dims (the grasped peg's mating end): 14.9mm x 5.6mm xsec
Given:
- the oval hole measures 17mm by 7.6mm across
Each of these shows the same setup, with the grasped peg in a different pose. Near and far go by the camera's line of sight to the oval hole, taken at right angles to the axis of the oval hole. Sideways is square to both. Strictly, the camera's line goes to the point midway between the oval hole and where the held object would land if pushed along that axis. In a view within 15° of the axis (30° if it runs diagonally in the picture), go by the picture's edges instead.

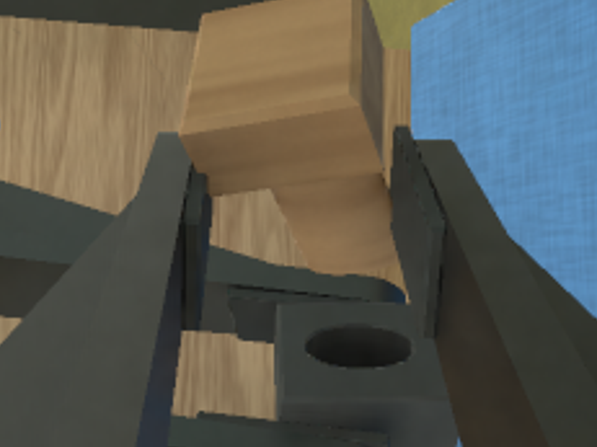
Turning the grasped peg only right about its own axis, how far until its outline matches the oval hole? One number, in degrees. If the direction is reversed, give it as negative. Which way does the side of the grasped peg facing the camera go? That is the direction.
7
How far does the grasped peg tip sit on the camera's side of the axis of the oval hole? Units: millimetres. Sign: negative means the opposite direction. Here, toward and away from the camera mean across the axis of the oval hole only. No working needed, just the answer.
4
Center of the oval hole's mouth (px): (359, 345)
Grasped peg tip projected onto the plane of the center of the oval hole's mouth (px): (344, 366)

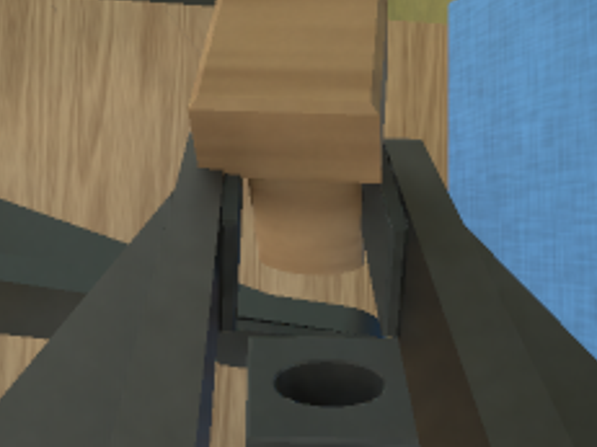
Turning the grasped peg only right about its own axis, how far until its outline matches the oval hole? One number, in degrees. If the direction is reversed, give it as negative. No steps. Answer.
7
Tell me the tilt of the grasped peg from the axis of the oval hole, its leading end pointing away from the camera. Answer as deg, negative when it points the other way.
-2
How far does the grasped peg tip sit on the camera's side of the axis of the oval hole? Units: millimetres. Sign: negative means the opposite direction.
-3
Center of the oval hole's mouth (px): (329, 382)
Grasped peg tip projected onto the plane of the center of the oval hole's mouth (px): (308, 366)

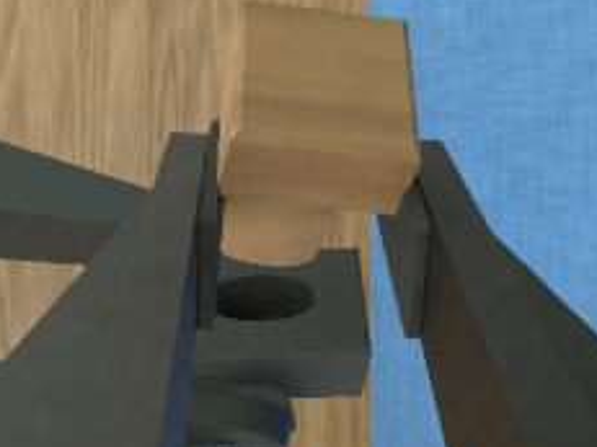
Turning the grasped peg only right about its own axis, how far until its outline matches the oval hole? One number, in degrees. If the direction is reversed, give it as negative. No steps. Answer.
4
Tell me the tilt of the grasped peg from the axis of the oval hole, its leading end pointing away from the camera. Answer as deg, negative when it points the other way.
-1
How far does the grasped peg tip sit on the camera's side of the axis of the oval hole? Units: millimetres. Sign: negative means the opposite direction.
0
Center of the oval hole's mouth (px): (261, 296)
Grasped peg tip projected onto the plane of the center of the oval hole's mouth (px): (261, 296)

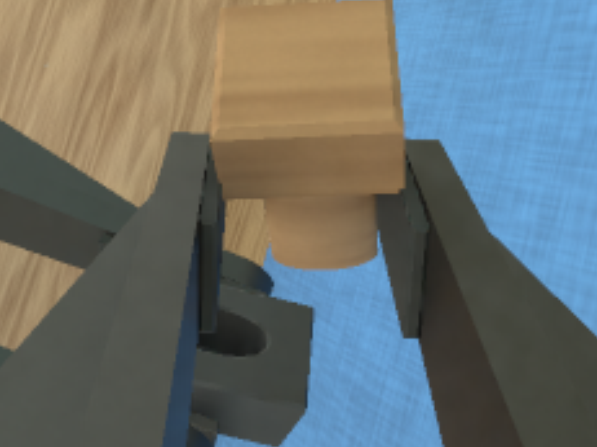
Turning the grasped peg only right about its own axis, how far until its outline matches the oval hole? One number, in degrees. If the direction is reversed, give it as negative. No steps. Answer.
-5
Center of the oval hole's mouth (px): (216, 329)
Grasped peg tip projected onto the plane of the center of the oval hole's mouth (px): (273, 337)

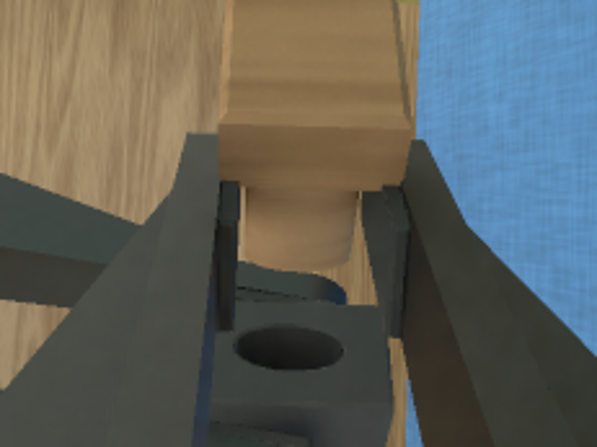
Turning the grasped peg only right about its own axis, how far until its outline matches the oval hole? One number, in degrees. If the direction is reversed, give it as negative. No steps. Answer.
0
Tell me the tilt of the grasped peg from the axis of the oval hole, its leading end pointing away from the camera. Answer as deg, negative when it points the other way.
0
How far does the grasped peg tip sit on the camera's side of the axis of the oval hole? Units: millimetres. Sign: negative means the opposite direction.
0
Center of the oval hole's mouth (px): (289, 346)
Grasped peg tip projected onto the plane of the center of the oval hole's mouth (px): (289, 346)

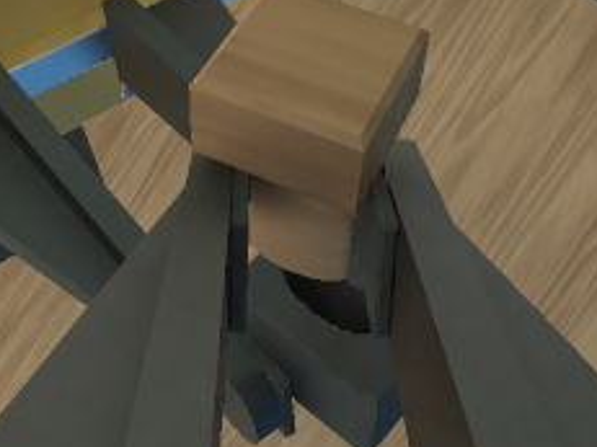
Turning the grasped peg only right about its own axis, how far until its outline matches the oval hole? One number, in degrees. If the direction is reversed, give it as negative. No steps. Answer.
-15
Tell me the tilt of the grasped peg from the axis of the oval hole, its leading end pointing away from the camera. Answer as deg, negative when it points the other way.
0
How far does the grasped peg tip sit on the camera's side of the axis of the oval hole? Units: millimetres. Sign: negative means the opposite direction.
2
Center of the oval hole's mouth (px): (330, 294)
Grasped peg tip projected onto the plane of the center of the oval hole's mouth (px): (293, 298)

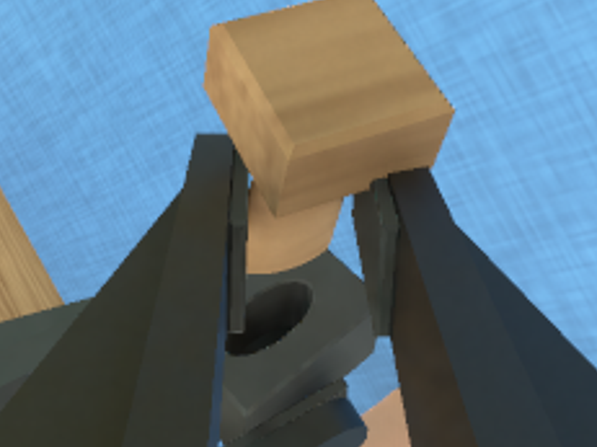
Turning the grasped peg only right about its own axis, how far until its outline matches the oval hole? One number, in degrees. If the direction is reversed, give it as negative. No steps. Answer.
17
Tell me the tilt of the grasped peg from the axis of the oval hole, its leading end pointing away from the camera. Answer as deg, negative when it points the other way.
1
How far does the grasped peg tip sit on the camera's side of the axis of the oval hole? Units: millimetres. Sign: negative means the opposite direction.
-2
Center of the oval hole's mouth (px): (268, 316)
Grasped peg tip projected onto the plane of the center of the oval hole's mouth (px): (277, 308)

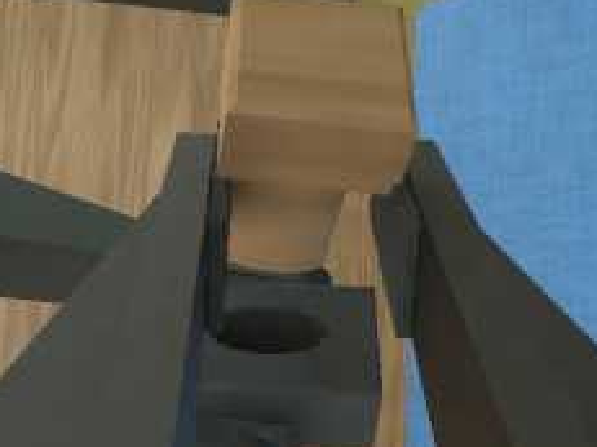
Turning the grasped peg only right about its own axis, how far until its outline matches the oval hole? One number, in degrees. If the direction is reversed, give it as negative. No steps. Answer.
0
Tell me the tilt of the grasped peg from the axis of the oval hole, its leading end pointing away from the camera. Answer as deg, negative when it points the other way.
2
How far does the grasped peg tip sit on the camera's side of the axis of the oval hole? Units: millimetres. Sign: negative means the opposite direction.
-5
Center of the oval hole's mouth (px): (268, 329)
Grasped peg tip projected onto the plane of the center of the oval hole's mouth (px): (269, 300)
